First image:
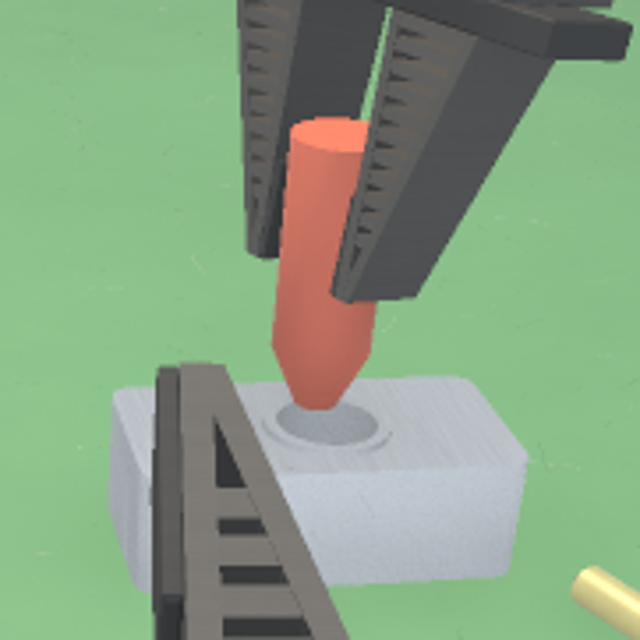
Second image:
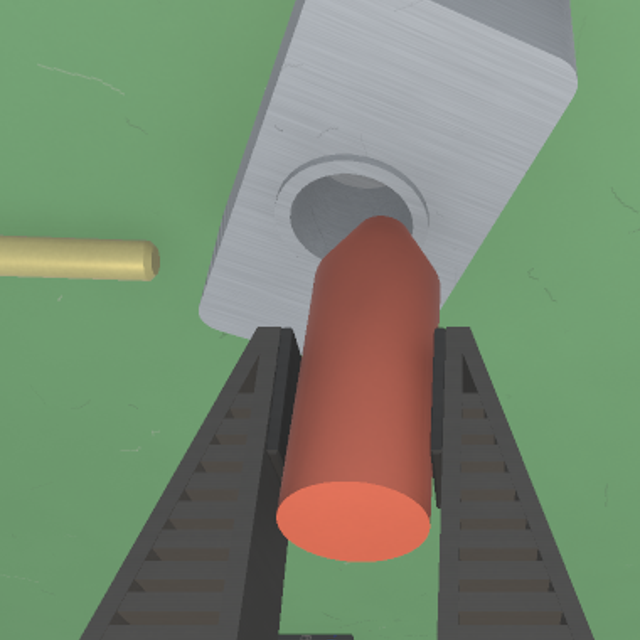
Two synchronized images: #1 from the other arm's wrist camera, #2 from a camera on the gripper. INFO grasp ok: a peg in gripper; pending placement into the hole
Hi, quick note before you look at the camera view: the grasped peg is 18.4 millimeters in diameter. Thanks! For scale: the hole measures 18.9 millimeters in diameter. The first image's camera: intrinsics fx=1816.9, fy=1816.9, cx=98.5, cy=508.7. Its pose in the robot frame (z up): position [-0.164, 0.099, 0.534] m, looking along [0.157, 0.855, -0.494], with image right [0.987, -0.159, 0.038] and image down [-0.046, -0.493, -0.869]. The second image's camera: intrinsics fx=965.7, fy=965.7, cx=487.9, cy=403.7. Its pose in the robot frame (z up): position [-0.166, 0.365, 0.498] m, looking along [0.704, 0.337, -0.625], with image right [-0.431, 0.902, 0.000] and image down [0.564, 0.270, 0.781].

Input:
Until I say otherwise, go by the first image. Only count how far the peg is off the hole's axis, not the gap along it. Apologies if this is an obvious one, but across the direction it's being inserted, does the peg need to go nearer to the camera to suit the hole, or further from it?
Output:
nearer
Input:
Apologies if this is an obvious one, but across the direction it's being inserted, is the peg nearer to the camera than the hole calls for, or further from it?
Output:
further
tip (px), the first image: [315, 401]
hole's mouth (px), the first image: [327, 421]
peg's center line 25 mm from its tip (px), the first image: [328, 276]
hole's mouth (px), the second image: [351, 223]
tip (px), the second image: [383, 236]
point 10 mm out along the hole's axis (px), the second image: [345, 268]
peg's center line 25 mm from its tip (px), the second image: [370, 358]
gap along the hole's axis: 1.9 mm
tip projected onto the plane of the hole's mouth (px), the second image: [383, 228]
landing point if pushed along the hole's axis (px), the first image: [314, 410]
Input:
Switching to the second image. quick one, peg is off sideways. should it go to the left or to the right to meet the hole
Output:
to the left
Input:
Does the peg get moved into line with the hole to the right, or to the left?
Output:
left
